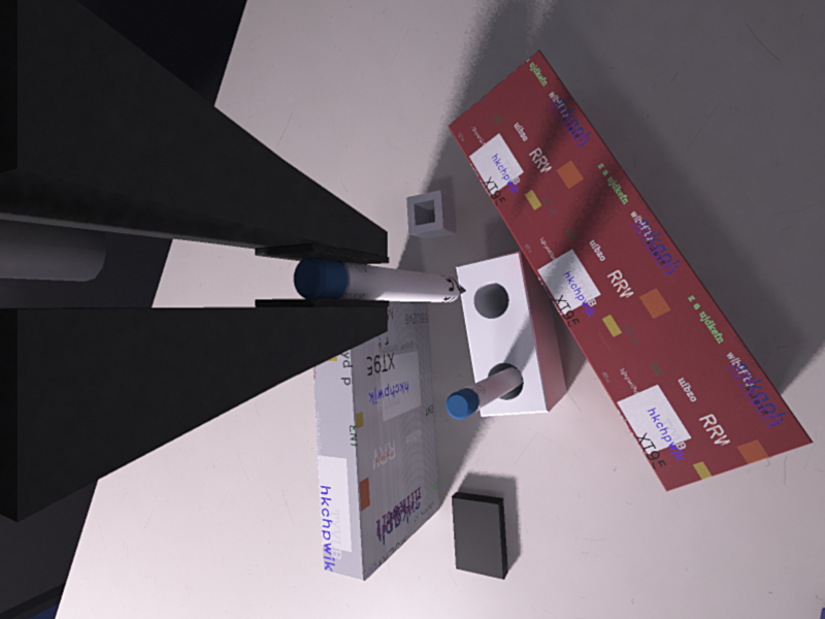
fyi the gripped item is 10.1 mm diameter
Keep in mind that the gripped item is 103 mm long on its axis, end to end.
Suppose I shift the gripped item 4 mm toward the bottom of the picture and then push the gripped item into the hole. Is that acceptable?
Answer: Yes. It's already straight, so go ahead.
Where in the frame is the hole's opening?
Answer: (491, 300)
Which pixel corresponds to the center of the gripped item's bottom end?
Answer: (465, 290)
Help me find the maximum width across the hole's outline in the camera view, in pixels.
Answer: 37
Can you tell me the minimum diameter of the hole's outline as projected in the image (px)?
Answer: 35
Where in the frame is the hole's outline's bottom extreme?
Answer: (490, 318)
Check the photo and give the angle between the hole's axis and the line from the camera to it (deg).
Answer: 17.9
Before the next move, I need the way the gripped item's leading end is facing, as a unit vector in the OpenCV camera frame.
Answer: [0.47, 0.00, 0.88]
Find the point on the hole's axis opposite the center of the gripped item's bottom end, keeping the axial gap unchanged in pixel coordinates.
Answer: (470, 299)
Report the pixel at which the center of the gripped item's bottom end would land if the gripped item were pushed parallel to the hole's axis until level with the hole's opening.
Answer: (486, 292)
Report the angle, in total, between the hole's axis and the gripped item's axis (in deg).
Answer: 0.3
